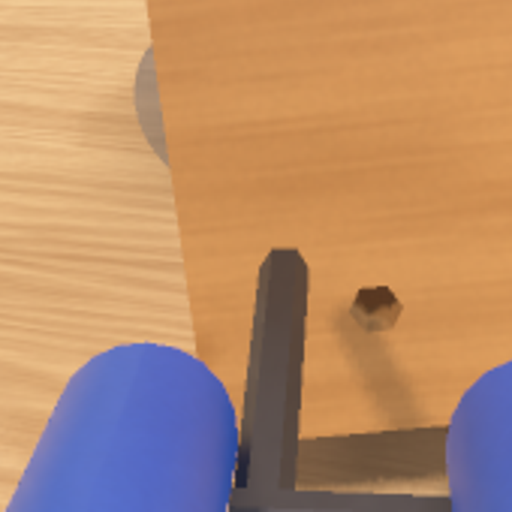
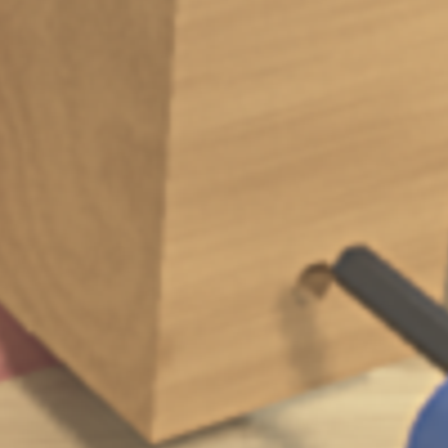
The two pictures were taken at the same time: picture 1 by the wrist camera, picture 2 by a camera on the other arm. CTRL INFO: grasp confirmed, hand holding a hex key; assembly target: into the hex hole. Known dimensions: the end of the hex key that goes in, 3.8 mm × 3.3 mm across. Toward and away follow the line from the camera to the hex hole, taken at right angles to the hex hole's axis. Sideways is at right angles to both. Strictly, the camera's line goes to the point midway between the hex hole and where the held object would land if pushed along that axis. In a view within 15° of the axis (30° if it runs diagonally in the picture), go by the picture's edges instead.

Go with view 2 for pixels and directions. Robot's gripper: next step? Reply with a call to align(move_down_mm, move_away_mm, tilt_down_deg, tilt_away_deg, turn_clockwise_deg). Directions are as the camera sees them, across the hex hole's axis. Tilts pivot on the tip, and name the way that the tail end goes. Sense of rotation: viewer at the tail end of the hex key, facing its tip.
align(3.0, 10.9, -2, -1, -8)
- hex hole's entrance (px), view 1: [376, 309]
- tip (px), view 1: [284, 267]
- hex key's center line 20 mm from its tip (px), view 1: [271, 410]
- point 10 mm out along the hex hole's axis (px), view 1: [376, 368]
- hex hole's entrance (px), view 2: [313, 284]
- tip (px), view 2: [348, 262]
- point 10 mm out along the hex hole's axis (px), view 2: [386, 341]
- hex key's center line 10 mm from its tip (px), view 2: [428, 328]
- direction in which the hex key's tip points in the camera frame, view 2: [-0.51, -0.55, 0.66]
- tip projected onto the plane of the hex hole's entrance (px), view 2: [263, 198]
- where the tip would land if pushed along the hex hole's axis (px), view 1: [290, 206]
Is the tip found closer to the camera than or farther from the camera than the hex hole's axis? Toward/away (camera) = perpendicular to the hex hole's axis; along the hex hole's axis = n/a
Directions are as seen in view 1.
closer
